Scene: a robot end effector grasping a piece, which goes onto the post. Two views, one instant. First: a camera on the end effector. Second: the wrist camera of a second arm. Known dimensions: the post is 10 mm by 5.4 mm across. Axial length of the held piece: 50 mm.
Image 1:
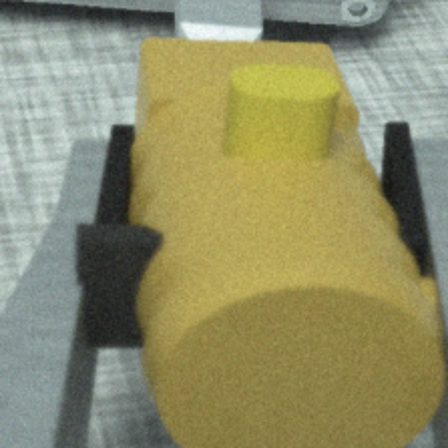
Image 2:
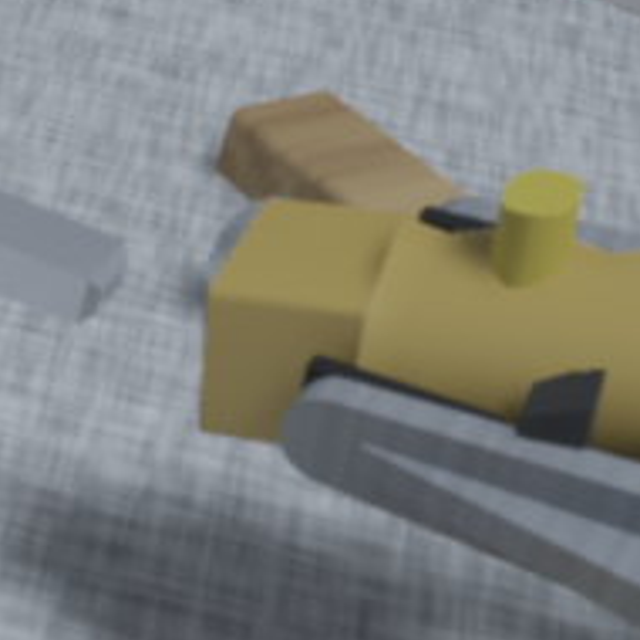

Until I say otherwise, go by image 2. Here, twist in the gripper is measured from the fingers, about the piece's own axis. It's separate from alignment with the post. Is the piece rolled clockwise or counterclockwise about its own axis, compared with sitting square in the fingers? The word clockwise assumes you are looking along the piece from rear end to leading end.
Clockwise

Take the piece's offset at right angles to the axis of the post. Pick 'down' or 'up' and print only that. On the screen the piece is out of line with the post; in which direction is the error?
up

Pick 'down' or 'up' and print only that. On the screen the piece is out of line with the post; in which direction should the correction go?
down

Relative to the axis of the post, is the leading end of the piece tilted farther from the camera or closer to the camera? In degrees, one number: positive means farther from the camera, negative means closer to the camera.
4

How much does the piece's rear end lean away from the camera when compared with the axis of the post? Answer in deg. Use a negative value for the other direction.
-4

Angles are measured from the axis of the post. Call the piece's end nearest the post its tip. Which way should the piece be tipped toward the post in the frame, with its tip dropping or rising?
rising

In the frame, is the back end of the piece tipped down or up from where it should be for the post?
up

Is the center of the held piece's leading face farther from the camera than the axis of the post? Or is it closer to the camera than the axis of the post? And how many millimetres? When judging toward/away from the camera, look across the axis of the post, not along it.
Closer, 0.4 mm
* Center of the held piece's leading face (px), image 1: (229, 107)
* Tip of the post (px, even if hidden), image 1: (218, 51)
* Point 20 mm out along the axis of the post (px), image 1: (223, 162)
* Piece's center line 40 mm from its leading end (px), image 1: (282, 316)
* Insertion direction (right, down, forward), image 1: [0.02, -0.71, 0.71]
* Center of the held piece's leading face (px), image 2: (232, 314)
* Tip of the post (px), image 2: (112, 287)
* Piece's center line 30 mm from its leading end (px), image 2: (534, 355)
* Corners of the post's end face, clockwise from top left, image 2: (128, 261), (122, 283), (96, 313), (102, 291)
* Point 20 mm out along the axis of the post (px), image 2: (288, 358)
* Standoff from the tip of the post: 12.9 mm
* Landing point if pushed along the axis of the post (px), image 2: (119, 269)
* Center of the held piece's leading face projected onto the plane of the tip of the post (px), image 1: (226, 39)

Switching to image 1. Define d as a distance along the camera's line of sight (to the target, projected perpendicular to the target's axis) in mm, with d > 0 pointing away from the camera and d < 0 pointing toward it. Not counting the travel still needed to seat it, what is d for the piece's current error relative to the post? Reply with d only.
-1.7

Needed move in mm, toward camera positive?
-1.7 mm
